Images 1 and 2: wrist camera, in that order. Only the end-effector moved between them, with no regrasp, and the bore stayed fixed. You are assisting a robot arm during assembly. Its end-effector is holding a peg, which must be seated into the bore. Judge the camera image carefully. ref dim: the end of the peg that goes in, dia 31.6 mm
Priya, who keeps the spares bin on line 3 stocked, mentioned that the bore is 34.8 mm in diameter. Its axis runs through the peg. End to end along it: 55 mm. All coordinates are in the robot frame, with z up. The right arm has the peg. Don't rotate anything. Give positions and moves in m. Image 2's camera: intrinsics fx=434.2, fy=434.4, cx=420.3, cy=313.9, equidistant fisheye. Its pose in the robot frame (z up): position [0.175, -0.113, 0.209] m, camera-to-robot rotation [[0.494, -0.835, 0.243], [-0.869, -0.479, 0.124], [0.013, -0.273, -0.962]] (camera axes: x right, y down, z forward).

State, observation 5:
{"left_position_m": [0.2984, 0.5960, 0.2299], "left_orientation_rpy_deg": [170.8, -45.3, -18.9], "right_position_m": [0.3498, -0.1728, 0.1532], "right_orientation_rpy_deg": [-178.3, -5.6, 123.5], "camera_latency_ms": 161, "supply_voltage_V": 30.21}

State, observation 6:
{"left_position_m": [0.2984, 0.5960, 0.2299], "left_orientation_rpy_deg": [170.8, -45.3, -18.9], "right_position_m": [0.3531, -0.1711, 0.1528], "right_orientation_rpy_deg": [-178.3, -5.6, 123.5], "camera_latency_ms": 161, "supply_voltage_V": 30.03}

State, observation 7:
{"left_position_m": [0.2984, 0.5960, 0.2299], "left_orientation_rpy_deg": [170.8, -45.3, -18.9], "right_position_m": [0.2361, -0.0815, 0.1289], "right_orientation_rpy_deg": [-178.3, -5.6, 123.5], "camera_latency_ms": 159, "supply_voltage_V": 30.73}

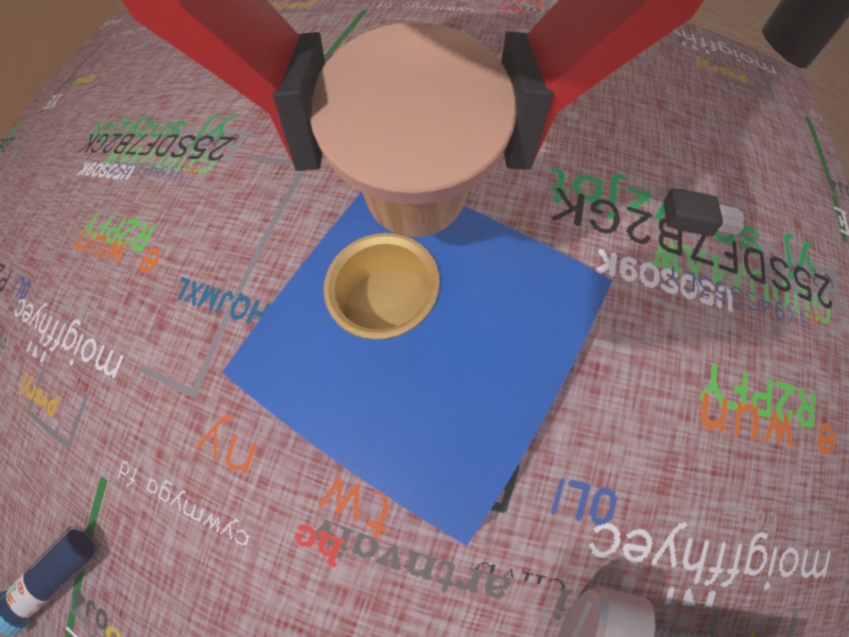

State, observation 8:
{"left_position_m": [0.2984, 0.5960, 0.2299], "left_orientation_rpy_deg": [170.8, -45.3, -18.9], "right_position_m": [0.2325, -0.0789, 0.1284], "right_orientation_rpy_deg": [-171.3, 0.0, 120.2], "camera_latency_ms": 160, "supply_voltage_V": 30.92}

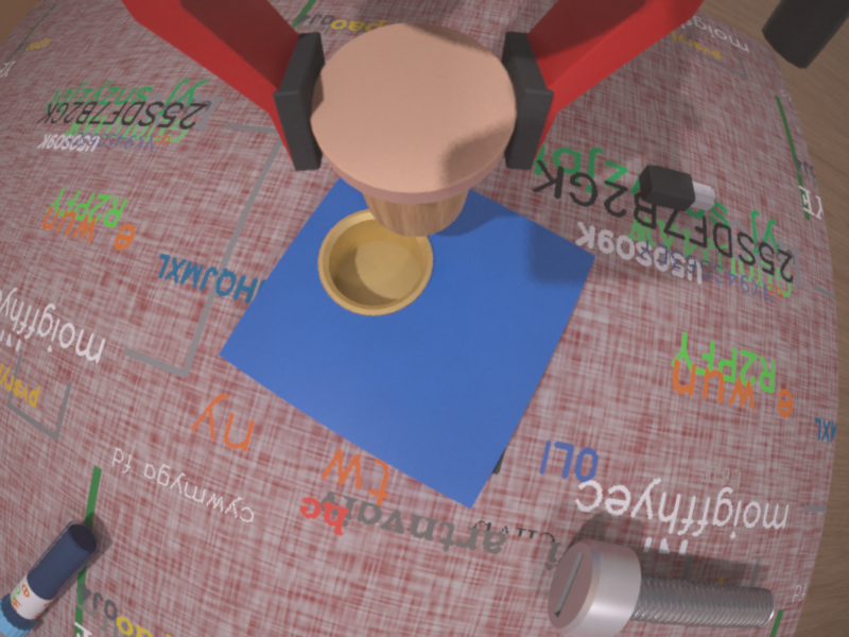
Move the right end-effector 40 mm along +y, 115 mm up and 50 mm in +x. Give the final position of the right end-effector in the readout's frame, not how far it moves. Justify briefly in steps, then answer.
Now at [0.2325, -0.0789, 0.1284]
Move by [0.0500, 0.0400, 0.1150]
x: 0.2325 + 0.0500 = 0.2825
y: -0.0789 + 0.0400 = -0.0389
z: 0.1284 + 0.1150 = 0.2434
Answer: [0.2825, -0.0389, 0.2434]
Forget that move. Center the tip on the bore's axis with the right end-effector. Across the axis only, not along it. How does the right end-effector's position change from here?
[-0.0172, 0.0071, 0.0000]
